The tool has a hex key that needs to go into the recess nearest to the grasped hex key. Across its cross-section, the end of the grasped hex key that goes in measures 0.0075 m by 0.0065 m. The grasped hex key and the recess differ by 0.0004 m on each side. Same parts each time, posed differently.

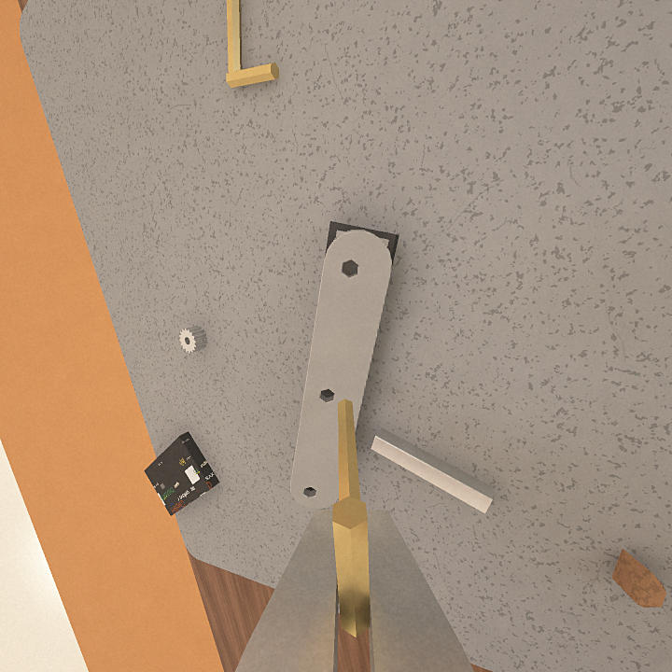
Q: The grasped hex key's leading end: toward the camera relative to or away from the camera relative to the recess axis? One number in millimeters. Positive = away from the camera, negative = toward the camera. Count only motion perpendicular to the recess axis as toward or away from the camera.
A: -10

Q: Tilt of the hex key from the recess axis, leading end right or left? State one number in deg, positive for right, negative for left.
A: -1.7

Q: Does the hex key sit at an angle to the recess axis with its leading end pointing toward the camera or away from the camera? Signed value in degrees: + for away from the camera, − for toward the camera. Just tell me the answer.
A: -0.2

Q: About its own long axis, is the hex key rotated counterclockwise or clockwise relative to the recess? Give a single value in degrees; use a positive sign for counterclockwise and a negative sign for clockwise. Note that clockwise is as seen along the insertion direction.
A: 12.6

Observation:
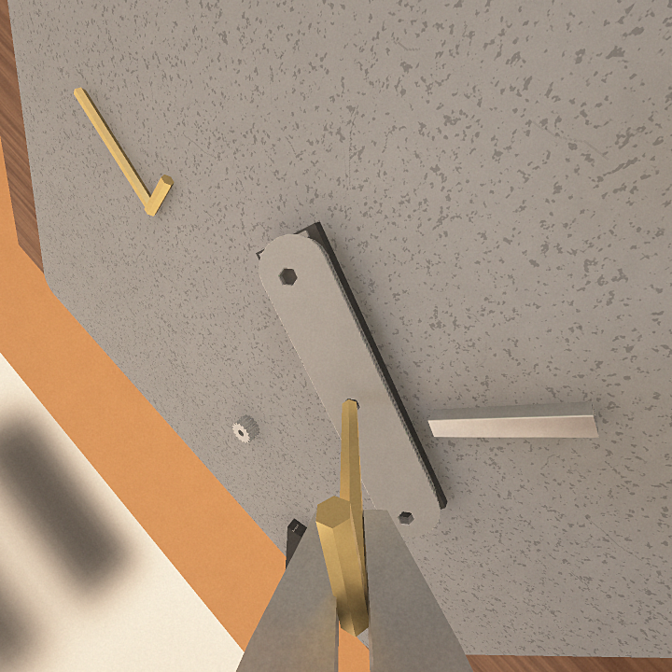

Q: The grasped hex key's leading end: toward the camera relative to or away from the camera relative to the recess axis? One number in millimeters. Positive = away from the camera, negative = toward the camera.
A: -4

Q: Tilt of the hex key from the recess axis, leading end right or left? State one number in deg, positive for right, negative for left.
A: -5.1

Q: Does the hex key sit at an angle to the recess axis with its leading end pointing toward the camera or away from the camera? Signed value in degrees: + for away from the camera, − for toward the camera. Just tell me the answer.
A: -6.8

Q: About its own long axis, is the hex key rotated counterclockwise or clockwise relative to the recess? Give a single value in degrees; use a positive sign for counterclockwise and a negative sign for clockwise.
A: -17.2

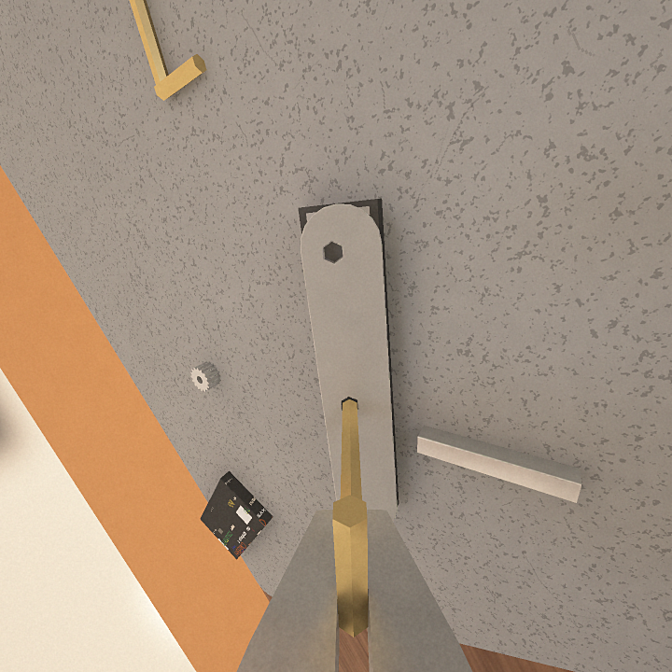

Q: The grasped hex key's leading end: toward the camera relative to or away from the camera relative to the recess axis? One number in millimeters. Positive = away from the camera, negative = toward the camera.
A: 0

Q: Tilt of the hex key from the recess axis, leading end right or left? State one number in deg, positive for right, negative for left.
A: 0.0

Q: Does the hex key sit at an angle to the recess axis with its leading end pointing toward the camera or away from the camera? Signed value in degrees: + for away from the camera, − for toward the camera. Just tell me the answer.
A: 0.0

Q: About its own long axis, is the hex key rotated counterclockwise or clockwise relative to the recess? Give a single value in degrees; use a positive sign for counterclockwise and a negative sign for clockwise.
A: -4.0

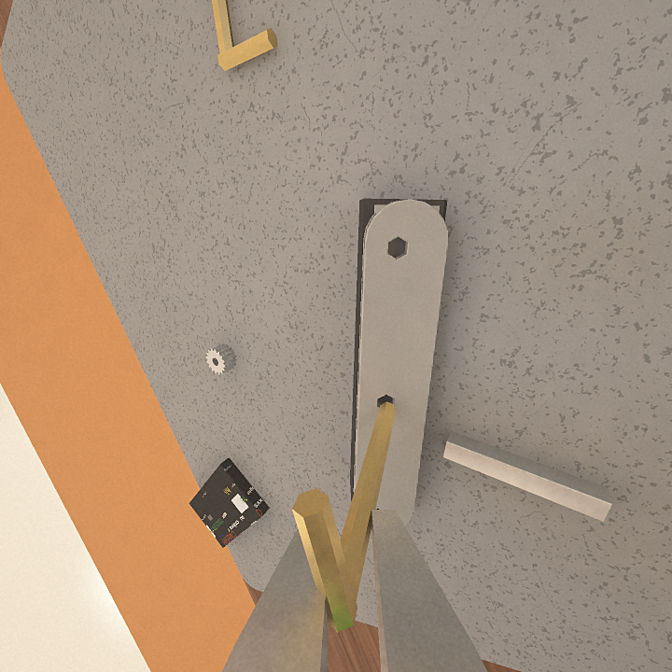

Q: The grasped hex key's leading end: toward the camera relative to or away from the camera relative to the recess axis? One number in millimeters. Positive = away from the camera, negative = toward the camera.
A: 2

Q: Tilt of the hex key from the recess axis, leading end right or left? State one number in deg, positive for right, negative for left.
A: 14.0

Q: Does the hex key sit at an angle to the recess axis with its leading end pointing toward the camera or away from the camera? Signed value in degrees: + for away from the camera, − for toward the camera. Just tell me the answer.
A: 3.3

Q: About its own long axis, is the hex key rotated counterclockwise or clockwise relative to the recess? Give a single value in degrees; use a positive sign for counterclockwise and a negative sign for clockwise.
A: 12.8

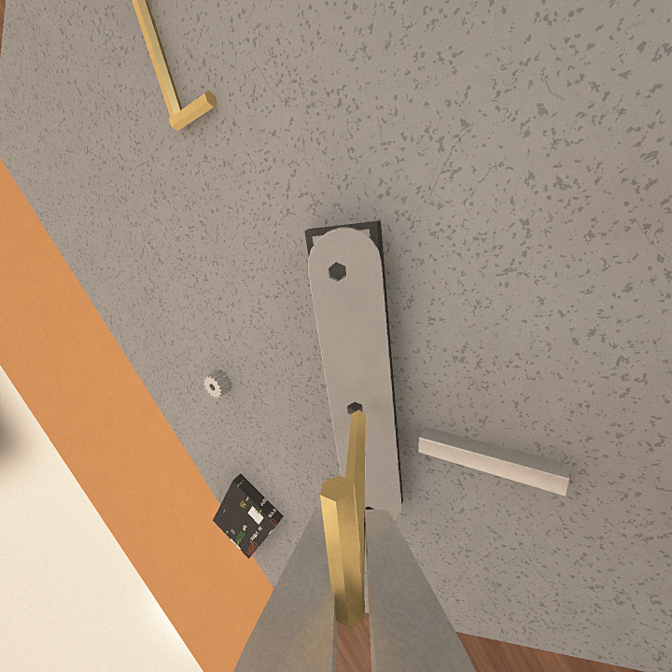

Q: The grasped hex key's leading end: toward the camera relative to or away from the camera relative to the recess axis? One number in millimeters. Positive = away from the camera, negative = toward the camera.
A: -3

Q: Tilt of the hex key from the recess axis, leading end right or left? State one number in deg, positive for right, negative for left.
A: 3.3

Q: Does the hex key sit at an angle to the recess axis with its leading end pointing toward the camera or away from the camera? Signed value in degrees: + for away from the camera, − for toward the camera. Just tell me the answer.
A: 5.6

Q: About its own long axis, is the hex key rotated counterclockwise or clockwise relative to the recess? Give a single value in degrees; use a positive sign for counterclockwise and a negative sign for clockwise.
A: -2.1

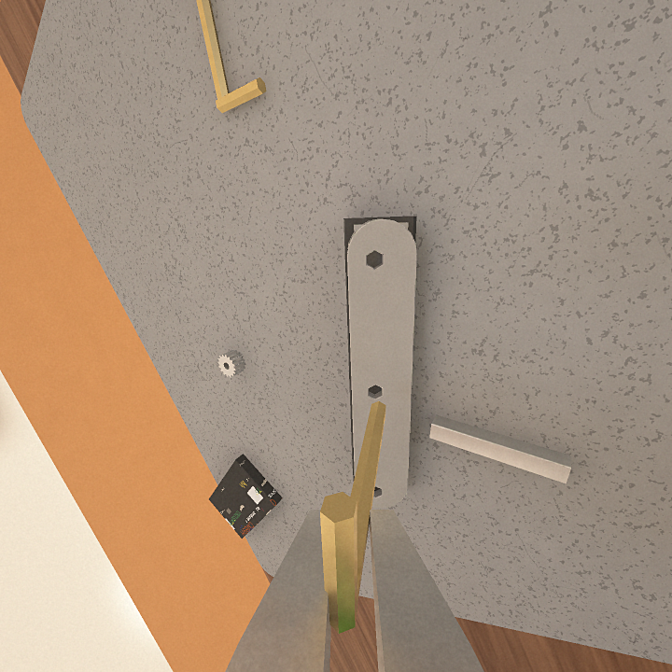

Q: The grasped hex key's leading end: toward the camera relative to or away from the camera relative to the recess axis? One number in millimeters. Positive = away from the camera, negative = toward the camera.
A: -6

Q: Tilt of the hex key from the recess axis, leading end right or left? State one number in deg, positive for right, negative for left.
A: 10.8

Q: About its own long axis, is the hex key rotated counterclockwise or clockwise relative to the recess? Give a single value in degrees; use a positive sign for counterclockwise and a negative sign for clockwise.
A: -1.0

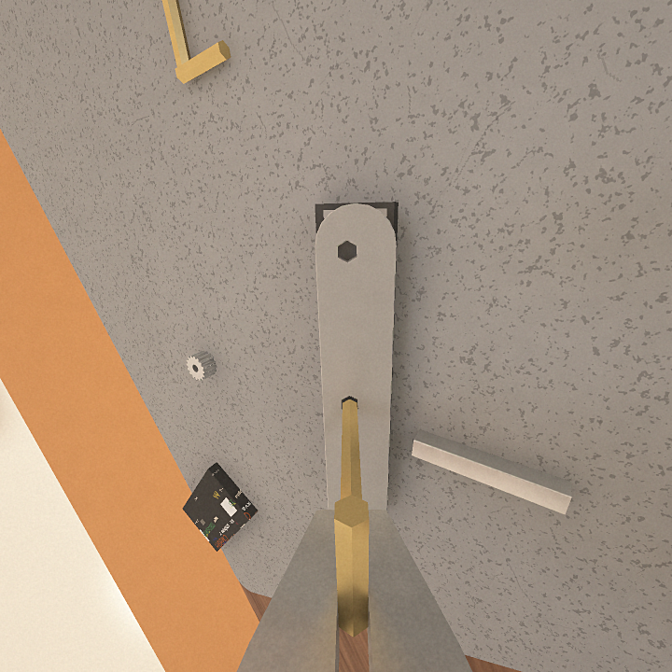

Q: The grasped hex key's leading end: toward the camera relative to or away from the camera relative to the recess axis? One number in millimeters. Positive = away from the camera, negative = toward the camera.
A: 0

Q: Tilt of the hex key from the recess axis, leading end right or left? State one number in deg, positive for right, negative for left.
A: 0.0

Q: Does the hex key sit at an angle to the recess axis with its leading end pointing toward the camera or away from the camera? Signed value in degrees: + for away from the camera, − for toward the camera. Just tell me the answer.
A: 0.0

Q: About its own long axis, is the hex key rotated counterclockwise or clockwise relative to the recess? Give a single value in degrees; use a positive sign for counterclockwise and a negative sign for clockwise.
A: 0.0

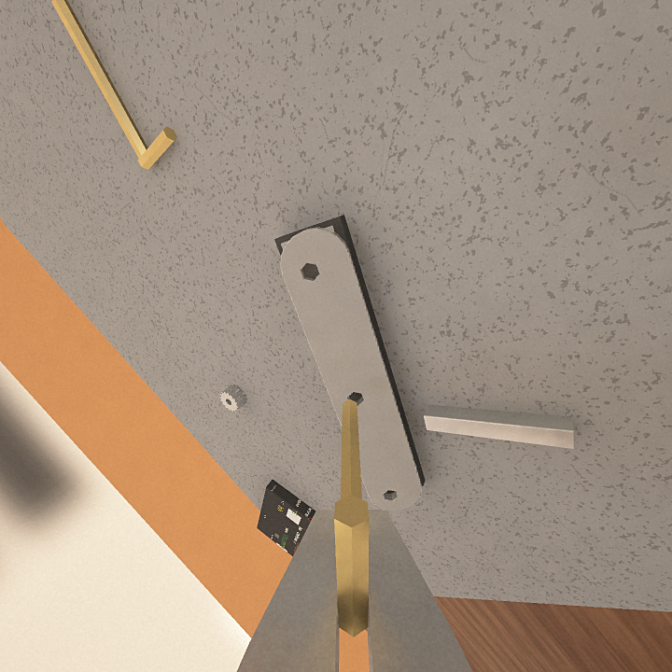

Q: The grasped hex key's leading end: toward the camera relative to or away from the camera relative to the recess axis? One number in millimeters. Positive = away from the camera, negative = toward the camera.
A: -7

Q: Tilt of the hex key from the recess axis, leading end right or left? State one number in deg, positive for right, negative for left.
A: 0.2

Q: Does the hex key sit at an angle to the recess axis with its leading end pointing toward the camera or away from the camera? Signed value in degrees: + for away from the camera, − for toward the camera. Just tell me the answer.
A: 0.3

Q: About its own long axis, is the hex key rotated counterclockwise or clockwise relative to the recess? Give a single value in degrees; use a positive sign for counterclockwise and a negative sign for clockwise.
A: -16.8
